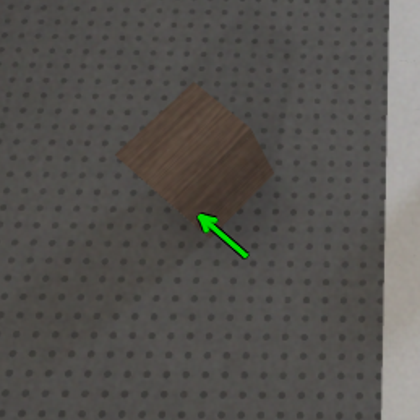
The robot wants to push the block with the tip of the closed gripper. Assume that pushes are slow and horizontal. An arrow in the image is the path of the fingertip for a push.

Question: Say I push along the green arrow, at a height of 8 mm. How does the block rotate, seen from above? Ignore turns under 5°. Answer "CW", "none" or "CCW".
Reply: CW
